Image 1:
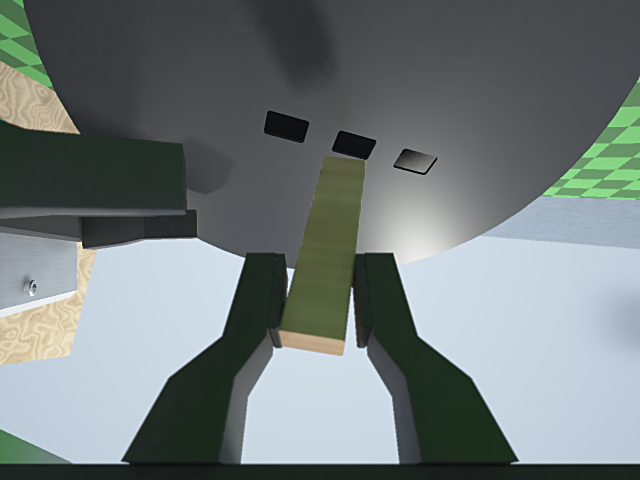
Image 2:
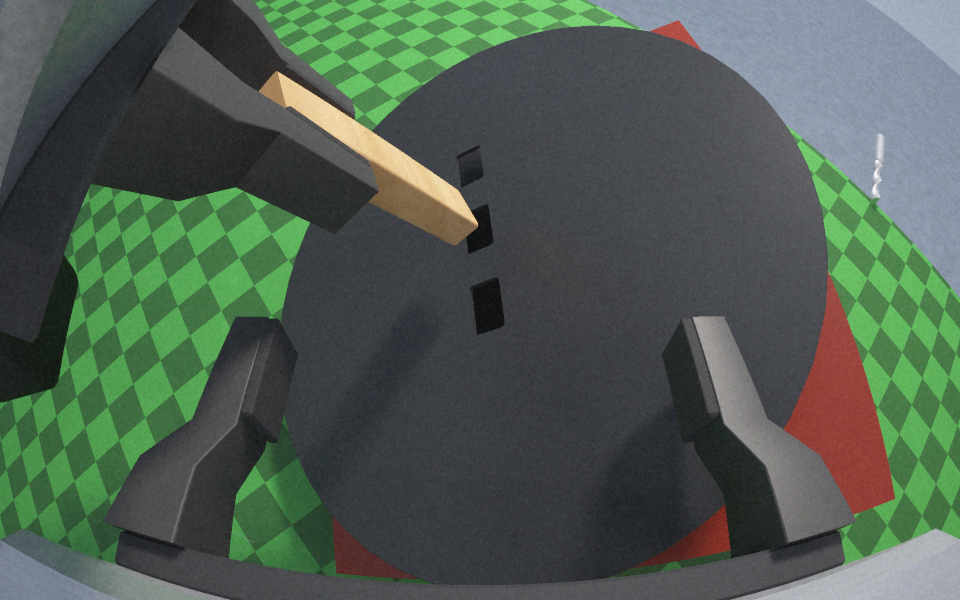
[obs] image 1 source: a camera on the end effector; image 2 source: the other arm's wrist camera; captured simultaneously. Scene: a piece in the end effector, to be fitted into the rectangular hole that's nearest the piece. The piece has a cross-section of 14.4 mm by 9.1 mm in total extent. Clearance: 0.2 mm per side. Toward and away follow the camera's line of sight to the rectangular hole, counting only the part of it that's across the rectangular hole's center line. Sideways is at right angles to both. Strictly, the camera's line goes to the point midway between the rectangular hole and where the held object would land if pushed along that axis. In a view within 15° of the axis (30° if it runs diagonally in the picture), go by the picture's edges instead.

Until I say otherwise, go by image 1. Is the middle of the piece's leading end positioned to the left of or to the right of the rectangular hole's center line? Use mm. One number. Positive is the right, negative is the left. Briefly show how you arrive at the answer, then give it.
Tip at (344, 169), rectangular hole at (353, 145)
Gap along the axis ≈ 13.4 mm
Pushed straight in, it lands at (342, 145)
Its miss has a component of 10.9 px to the left
Scale that way ≈ 2.72 px/mm
Offset = 10.9 / 2.72 = 4.0 mm
Answer: -4.0
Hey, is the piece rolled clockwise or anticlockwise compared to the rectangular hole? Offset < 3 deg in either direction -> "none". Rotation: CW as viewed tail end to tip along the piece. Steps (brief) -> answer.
Across its tip, its midline runs from (323, 166) to (365, 171)
Matched to the rectangular hole, that would run from (324, 162) to (363, 176)
So it's rolled about 17° anticlockwise
Answer: anticlockwise
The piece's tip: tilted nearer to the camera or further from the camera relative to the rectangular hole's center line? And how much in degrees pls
4 deg further
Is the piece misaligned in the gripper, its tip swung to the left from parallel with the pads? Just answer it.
no
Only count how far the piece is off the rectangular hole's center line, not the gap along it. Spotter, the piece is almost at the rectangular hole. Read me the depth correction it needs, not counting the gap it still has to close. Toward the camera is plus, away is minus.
-0.8 mm
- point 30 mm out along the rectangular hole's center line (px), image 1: (358, 205)
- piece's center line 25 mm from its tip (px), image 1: (334, 221)
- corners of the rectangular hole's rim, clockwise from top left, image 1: (339, 129), (377, 140), (367, 160), (330, 151)
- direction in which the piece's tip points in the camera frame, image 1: [0.16, -0.76, 0.63]
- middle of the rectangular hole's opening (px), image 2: (477, 228)
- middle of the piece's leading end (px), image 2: (455, 217)
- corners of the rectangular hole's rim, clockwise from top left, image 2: (461, 215), (488, 202), (493, 243), (465, 255)
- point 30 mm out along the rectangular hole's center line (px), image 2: (414, 175)
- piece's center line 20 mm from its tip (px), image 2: (409, 189)
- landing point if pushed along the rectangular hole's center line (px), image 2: (481, 238)
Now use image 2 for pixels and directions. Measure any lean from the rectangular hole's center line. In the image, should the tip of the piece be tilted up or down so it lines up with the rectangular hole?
down
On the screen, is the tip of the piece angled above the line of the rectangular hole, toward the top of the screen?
Yes
